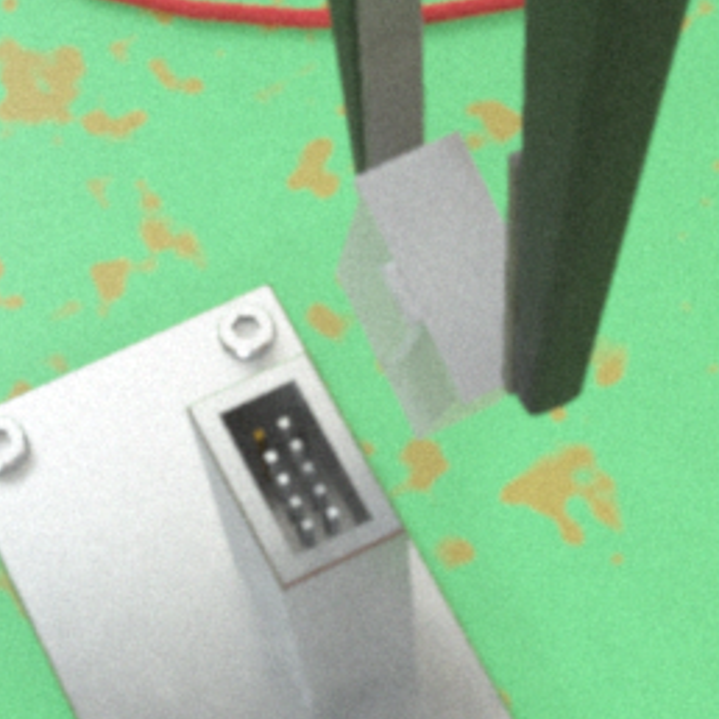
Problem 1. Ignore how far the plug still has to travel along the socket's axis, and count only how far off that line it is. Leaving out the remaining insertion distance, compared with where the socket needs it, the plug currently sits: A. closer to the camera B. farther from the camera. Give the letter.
B

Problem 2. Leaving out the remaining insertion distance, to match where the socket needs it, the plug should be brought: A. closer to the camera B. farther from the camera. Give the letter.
A

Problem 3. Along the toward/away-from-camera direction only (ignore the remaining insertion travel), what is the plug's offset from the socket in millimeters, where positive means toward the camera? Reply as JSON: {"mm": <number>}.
{"mm": -4.1}

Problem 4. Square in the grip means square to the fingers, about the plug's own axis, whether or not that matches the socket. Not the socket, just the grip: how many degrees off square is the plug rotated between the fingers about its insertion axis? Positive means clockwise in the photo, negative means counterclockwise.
2°

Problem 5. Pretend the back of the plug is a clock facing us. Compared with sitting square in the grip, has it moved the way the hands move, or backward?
It has moved the way the hands move, 2°.

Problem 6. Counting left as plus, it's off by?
-11.8 mm

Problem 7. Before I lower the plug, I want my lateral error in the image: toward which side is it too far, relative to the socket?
The right.

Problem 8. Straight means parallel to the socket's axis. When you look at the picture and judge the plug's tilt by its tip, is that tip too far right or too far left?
The tip is too far left.

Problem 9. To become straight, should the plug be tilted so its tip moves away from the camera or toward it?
It should be tilted so its tip moves toward the camera.
